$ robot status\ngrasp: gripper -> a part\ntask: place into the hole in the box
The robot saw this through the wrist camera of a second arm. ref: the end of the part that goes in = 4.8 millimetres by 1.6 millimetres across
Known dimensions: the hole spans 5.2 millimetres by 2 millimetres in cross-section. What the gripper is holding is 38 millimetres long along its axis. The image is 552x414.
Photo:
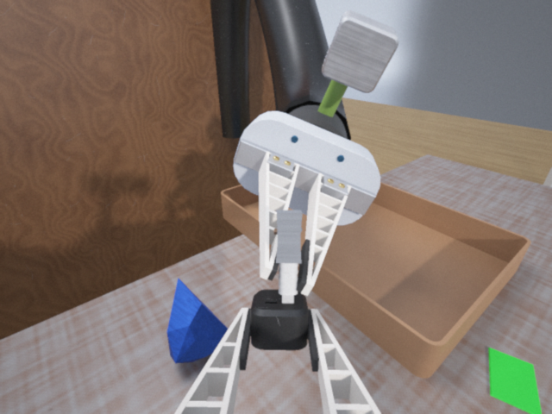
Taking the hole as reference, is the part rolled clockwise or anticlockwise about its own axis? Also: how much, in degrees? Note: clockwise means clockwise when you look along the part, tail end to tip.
Hard to tell from this view: somewhere between 6 degrees clockwise and 35 degrees anticlockwise. I'd look again from closer, or from another side.
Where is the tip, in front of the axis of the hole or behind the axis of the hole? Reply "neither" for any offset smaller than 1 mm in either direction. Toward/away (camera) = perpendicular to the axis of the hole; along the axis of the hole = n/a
neither
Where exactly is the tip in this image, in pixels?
(287,302)
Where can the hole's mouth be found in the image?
(271,302)
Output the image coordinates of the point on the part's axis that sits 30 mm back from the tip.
(288,231)
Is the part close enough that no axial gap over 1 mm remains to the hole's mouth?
yes
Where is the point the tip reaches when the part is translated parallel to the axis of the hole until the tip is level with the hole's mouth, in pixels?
(287,302)
